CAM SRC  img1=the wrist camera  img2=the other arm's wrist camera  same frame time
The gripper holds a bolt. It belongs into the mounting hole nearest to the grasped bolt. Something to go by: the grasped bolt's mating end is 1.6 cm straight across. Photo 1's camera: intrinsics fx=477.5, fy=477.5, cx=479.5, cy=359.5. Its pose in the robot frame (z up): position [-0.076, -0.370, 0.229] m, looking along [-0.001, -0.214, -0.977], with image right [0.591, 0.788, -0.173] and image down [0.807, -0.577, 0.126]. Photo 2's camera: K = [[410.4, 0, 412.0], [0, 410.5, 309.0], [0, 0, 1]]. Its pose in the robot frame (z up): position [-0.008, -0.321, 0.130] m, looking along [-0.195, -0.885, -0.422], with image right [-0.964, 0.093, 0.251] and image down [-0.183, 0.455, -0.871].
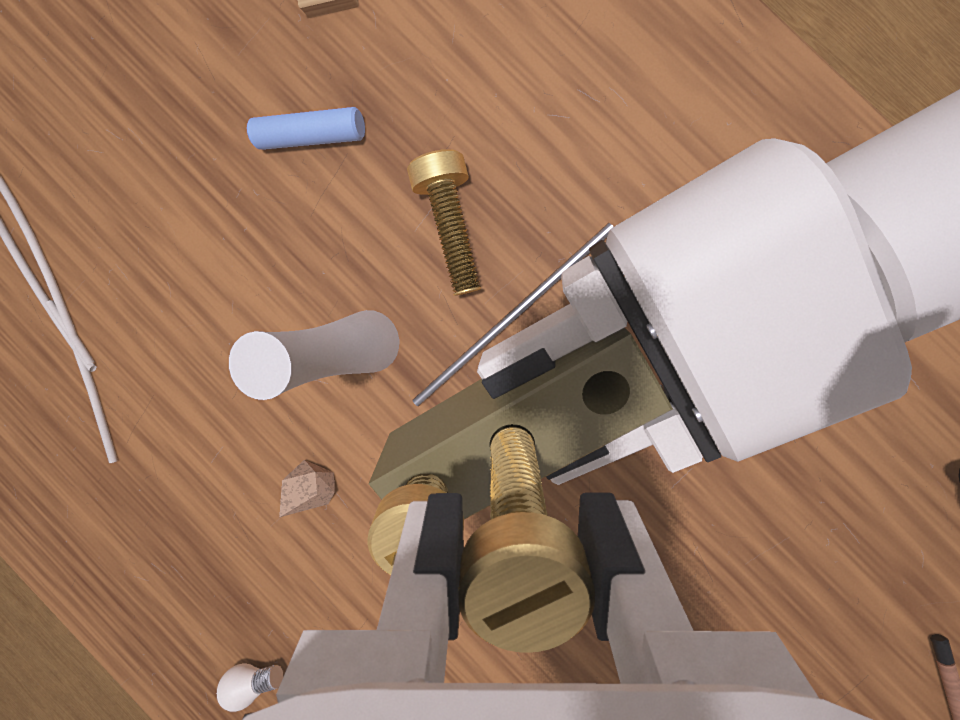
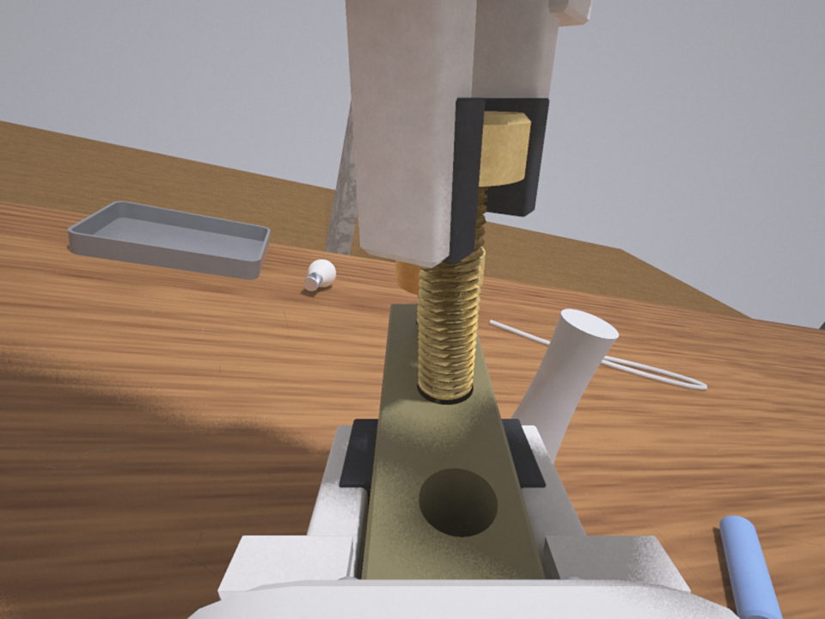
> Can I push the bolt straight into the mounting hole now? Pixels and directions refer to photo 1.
Yes. It's lined up and straight, so guide it straight in.
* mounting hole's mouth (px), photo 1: x=512, y=444
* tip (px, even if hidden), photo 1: x=512, y=446
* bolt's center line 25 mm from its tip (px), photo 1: x=516, y=486
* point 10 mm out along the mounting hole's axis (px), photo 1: x=513, y=459
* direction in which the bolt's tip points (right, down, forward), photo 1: [0.02, -0.33, 0.95]
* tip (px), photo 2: x=445, y=383
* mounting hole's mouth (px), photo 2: x=445, y=386
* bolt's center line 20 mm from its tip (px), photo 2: x=447, y=322
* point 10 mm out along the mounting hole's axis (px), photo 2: x=446, y=357
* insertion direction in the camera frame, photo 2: [0.00, 0.89, 0.46]
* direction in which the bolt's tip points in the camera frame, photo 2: [0.00, 0.89, 0.46]
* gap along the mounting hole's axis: 1.0 mm
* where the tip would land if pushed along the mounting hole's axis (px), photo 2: x=445, y=386
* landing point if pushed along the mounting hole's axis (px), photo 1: x=512, y=444
